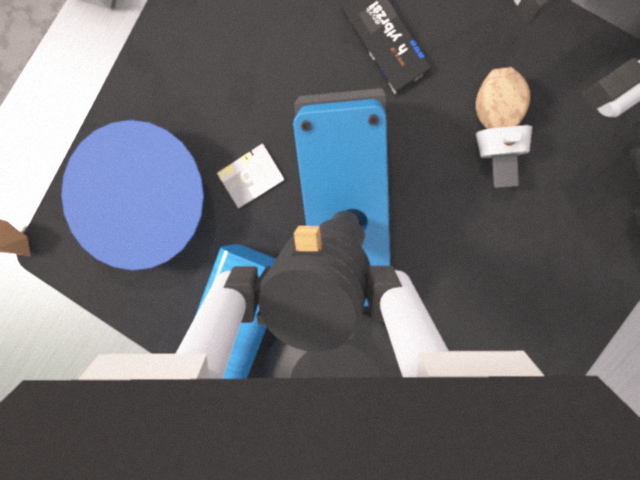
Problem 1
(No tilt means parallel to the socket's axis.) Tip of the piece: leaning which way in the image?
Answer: Right
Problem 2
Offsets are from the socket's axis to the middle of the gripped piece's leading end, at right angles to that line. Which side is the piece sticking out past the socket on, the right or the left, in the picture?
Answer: left
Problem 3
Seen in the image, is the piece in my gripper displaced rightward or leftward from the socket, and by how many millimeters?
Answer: Leftward, 3.8 mm
